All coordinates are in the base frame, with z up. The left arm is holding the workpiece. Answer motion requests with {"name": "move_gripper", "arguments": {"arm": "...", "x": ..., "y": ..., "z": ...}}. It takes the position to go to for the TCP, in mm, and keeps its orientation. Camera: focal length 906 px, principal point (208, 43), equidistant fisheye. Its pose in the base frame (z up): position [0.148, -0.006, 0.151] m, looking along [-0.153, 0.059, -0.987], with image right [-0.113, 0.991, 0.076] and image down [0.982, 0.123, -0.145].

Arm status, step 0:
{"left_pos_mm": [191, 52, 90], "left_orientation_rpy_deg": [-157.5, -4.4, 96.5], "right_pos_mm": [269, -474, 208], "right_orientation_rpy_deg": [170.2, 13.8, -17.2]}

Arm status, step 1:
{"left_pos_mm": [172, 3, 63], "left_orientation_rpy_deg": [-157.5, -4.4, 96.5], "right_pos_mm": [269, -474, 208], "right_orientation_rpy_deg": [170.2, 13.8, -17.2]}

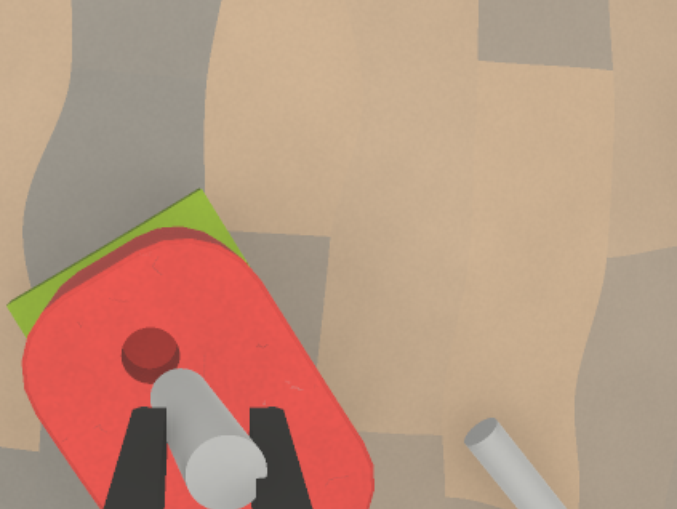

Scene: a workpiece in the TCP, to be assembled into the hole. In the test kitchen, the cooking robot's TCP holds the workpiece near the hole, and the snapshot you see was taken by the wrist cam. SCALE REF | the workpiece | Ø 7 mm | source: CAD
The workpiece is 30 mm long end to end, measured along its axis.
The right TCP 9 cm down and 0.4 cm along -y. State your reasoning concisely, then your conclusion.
Now at [269, -474, 208]
Move by [0, -4, -90]
x: 269 + 0 = 269
y: -474 - 4 = -478
z: 208 - 90 = 118
=> {"name": "move_gripper", "arguments": {"arm": "right", "x": 269, "y": -478, "z": 118}}

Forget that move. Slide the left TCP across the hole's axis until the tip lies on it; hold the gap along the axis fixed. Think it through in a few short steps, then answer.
Now at [172, 3, 63]
Move by [-2, -4, 0]
x: 172 - 2 = 170
y: 3 - 4 = -1
z: 63 + 0 = 63
=> {"name": "move_gripper", "arguments": {"arm": "left", "x": 170, "y": -1, "z": 63}}
